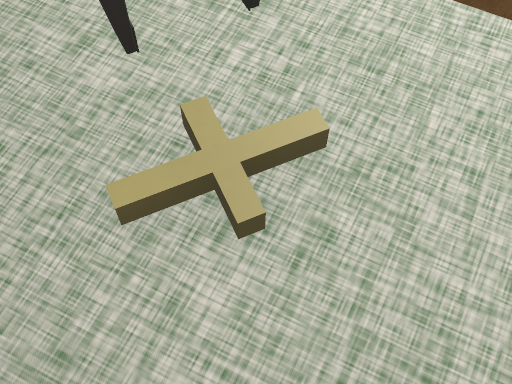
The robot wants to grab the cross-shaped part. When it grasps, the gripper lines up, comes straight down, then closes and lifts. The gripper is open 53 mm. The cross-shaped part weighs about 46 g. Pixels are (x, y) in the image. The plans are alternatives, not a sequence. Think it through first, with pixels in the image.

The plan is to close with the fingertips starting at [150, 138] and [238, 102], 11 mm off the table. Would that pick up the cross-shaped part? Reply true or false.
Way in: clear.
The fingers overlap it by 7 mm from their tips.
Width at the pads: 14 mm
Once gripped, the pads press on it head-on.
Weight: about 46 g
Center of mass: [221, 165], 31 mm horizontally from the middle of where it's gripped
The pads can hold that.
Answer: true

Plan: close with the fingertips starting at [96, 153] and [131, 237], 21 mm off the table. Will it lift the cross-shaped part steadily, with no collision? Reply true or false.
Way in: clear.
Between the pads: nothing. They close 3 mm short of it.
Answer: false

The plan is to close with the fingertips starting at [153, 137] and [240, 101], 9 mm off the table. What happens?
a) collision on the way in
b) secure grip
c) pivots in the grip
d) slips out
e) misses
Way in: clear.
The fingers overlap it by 9 mm from their tips.
Width at the pads: 15 mm
Once gripped, the pads press on it head-on.
Weight: about 46 g
Center of mass: [221, 165], 34 mm horizontally from the middle of where it's gripped
The pads can hold that.
Answer: b
